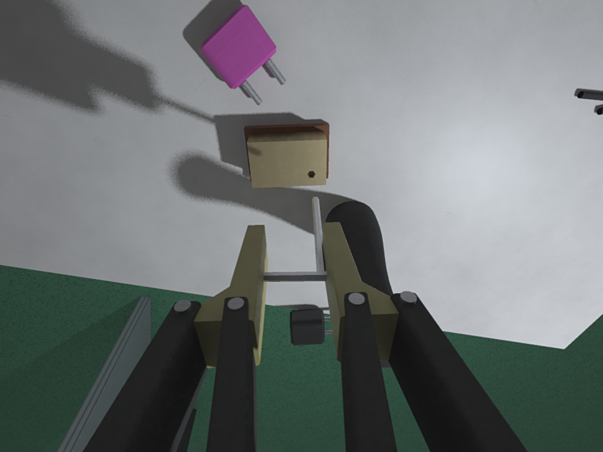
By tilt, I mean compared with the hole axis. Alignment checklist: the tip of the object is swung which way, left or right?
right
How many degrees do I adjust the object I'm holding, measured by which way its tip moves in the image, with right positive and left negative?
-2°
